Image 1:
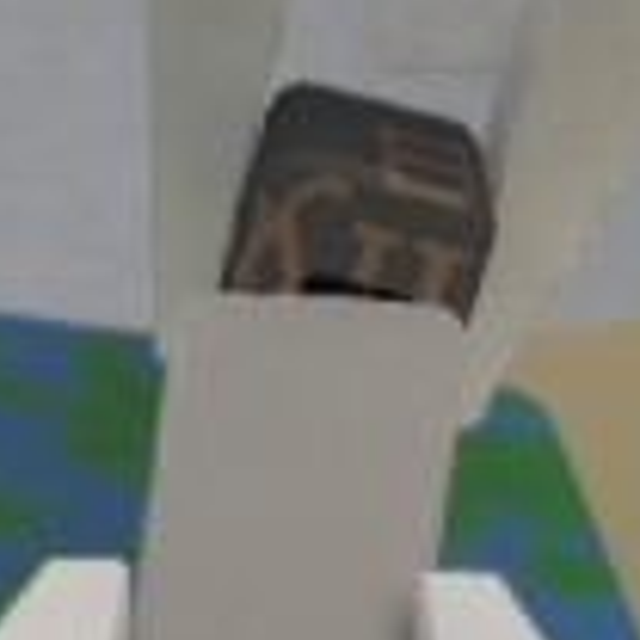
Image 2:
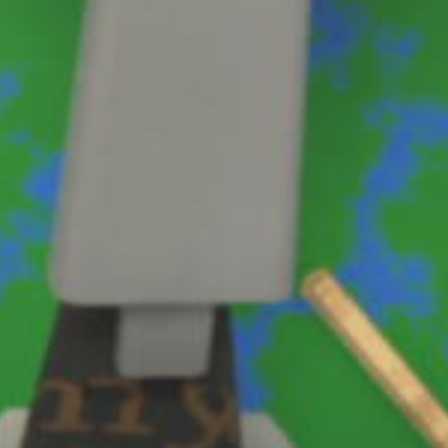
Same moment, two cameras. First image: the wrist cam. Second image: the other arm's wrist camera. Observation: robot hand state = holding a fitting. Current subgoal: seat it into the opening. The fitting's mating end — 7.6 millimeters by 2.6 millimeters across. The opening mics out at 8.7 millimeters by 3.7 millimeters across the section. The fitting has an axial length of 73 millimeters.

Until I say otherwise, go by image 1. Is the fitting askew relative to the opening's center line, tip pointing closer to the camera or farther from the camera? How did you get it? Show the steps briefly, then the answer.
If it were straight, the fitting would be seen about 23° from end-on
It's seen about 20° from end-on
Its back end leans 23 - 20 = 3° closer to the camera, so its tip points farther from the camera
Answer: Farther
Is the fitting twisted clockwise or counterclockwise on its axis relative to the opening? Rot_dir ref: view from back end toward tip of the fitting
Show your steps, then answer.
Across its tip, its midline runs from x=271, y=308 to x=376, y=314
Matched to the opening, that would run from x=273, y=297 to x=374, y=326
So it's rolled about 13° counterclockwise
Answer: Counterclockwise
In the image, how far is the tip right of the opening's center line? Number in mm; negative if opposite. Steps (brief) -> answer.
Tip at x=323, y=311, opening at x=354, y=308
Gap along the axis ≈ 2.1 mm
Pushed straight in, it lands at x=323, y=300
Its miss has a component of 30.5 px left
Scale that way ≈ 13.71 px/mm
Offset = 30.5 / 13.71 = 2.2 mm
Answer: -2.2
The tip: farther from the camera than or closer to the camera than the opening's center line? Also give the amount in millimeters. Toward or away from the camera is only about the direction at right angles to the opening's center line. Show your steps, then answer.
Image 1: tip at x=323, y=311, opening at x=354, y=308
Image 2: tip at x=160, y=368, opening at x=132, y=389
Let g be the gap along the axis, d the offset away from image 1's camera, and s the offset to the right in image 1
s ≈ -2.2 mm
In image 1 it looks 0.1 mm out along the axis: 0.4 g + 0.92 d + 0.02 s = 0.1
In image 2 it looks 1.8 mm out along the axis: 0.86 g + 0.49 d - 0.13 s = 1.8
Solving: g = 2.2 mm, d = -0.8 mm
Answer: Closer, 0.8 mm
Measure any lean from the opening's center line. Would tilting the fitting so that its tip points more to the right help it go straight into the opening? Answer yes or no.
no
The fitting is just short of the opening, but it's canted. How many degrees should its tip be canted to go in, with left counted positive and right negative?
+3°
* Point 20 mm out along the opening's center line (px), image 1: x=360, y=435
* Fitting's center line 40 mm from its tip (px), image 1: x=285, y=575
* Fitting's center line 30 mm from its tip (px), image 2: x=195, y=23
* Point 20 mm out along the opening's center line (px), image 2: x=136, y=166
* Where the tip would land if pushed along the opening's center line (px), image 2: x=160, y=390
